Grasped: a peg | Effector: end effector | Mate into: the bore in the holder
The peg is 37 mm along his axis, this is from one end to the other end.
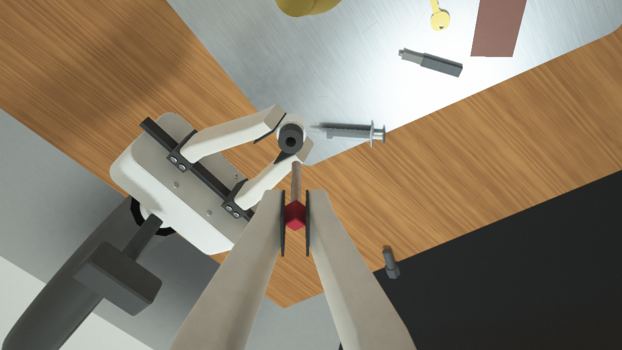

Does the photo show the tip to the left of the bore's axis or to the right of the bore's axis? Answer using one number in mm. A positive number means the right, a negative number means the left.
3.6
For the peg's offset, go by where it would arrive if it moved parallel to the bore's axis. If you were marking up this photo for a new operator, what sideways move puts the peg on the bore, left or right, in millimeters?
Left, 3.6 mm
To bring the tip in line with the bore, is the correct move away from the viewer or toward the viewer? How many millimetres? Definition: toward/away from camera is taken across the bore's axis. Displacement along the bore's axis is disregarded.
0.5 mm away
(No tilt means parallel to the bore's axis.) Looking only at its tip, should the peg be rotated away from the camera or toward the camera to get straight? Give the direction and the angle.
Away from the camera, 19°
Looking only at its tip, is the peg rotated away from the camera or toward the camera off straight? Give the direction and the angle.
Toward the camera, 19°
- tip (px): (296, 164)
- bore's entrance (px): (290, 141)
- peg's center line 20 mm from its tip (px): (295, 194)
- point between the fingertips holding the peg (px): (295, 208)
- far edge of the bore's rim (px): (290, 146)
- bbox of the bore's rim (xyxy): [285, 137, 295, 146]
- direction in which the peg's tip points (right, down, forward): [-0.01, -0.72, 0.69]
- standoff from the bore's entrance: 30.6 mm
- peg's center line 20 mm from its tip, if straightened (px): (295, 183)
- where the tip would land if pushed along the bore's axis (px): (297, 141)
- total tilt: 19 degrees
